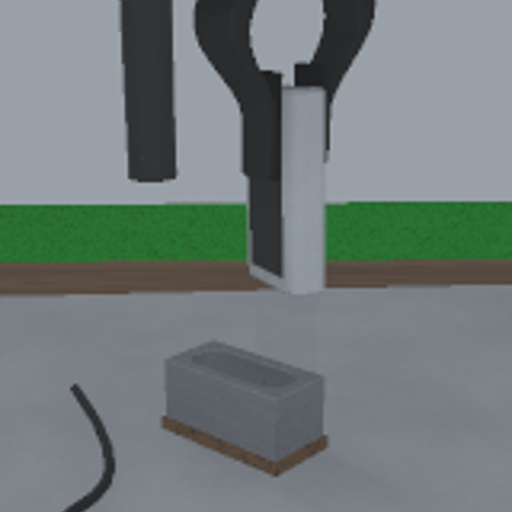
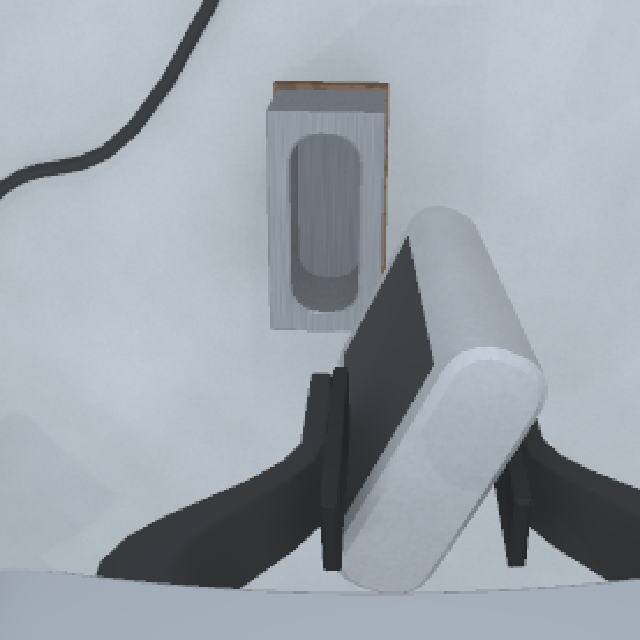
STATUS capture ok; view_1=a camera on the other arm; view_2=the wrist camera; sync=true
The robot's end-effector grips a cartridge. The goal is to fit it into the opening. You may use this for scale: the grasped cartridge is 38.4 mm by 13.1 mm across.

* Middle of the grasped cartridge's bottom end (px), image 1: (285, 283)
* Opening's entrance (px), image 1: (242, 367)
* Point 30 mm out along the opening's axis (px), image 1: (241, 279)
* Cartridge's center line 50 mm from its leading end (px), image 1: (283, 123)
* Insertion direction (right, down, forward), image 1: [0.02, 0.90, 0.43]
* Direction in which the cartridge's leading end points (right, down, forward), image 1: [0.04, 0.93, 0.37]
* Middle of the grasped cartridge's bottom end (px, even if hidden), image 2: (407, 299)
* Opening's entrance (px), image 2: (324, 227)
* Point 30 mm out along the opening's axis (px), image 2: (315, 287)
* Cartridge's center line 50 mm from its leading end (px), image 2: (430, 442)
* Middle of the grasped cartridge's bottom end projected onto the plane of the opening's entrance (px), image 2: (403, 247)
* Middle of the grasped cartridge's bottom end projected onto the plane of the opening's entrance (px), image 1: (284, 356)
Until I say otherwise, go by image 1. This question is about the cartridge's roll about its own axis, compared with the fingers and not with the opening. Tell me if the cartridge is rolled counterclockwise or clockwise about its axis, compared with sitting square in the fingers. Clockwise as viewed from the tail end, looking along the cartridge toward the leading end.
Clockwise
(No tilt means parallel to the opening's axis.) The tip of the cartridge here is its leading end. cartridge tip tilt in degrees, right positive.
2
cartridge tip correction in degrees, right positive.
-2
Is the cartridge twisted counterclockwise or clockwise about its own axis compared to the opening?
Clockwise
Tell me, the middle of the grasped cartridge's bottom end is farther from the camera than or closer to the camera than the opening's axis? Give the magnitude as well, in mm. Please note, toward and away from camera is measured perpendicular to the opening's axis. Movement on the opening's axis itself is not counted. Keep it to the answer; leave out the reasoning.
Farther, 9.7 mm
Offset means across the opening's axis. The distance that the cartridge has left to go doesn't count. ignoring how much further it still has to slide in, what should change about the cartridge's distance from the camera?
make it closer
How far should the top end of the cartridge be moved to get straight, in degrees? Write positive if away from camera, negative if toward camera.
-3°
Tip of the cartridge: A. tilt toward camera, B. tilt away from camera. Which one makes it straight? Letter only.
B
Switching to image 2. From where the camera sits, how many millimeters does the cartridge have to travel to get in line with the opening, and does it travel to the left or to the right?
16.5 mm, to the left
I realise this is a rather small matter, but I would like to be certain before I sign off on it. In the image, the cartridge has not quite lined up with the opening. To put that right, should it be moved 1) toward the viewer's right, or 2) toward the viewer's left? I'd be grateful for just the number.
2
